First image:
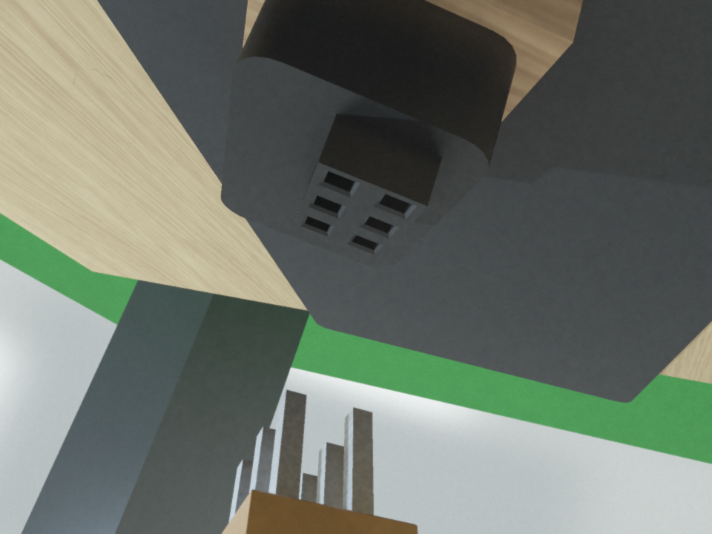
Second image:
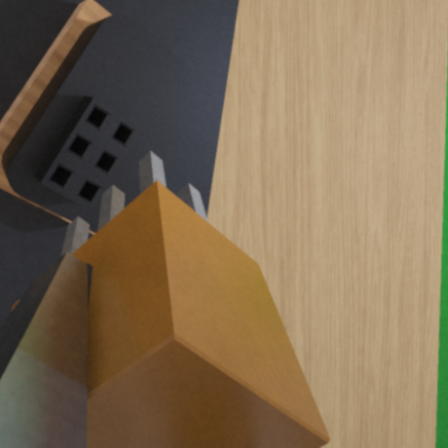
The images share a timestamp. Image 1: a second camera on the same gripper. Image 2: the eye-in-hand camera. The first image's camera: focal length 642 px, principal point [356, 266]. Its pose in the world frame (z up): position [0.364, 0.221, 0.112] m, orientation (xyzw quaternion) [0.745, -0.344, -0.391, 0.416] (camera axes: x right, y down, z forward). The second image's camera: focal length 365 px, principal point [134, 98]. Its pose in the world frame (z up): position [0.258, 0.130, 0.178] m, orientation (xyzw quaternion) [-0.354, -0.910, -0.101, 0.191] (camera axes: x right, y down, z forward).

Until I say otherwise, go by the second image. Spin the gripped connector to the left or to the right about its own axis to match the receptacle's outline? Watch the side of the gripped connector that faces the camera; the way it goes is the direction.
Left
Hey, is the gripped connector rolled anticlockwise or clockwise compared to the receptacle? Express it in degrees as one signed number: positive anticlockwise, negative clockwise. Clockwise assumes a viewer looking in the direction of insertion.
-6
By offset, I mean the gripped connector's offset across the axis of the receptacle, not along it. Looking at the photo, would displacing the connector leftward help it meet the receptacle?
No
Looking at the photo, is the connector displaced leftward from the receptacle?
Yes
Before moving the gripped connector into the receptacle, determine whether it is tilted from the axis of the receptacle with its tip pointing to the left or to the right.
Right
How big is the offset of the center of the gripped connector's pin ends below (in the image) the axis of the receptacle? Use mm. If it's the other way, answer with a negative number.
3.0
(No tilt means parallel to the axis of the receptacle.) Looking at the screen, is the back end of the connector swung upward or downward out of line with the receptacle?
downward
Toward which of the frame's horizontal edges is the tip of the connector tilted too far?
Toward the top edge
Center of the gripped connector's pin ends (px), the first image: [301, 441]
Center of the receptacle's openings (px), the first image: [352, 217]
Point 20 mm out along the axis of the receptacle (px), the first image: [323, 301]
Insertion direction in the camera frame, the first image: [0.30, -0.89, 0.35]
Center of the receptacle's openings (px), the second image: [93, 154]
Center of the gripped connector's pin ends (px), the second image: [132, 209]
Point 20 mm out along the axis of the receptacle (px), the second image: [114, 166]
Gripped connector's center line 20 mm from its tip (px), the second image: [132, 280]
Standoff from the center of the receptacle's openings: 48.0 mm
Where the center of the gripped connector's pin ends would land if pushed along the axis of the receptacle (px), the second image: [75, 164]
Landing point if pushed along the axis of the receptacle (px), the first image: [376, 213]
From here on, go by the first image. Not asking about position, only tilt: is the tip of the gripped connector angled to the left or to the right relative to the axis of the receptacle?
Left
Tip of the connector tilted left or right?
Left
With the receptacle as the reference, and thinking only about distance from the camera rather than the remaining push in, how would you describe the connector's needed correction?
Further from the camera
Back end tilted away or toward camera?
toward
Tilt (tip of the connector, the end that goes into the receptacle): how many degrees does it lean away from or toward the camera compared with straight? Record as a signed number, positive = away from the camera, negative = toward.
28°
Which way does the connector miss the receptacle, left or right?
right
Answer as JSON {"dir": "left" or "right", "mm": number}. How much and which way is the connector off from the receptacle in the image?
{"dir": "right", "mm": 4.5}
